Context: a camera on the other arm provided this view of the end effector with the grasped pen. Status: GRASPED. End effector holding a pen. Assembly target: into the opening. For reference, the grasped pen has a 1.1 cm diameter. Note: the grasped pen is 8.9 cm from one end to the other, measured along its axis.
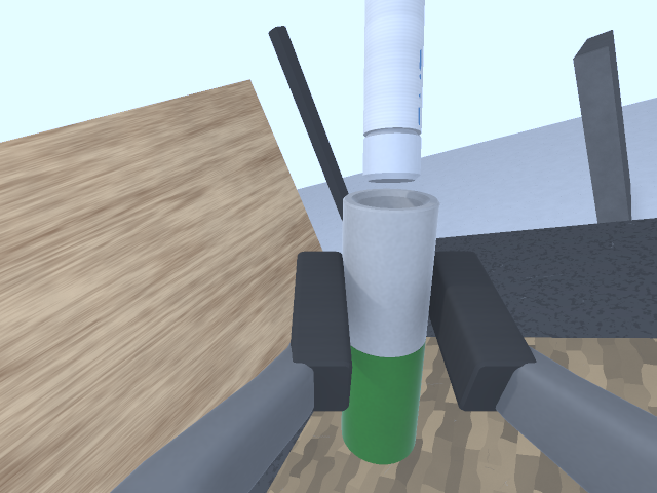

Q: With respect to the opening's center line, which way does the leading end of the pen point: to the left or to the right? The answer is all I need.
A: right
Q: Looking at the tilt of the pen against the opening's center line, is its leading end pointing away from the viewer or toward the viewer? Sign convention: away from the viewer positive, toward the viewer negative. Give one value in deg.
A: -16
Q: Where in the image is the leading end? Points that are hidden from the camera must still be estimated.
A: [391, 180]
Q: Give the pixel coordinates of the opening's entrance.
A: [390, 198]
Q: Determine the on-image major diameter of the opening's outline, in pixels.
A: 67 px
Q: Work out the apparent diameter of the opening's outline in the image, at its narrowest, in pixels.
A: 15 px
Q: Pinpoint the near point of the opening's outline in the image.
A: [389, 206]
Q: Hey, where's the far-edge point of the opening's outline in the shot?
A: [390, 191]
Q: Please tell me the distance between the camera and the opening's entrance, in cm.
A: 7.5 cm
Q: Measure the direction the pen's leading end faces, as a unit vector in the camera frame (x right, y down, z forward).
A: [0.00, 1.00, 0.08]
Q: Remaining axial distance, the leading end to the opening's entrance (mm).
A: 3.5 mm
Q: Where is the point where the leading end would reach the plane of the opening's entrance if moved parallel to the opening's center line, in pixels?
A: [390, 198]
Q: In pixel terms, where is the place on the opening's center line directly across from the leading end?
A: [391, 180]
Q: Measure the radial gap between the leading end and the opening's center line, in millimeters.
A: 0.0 mm
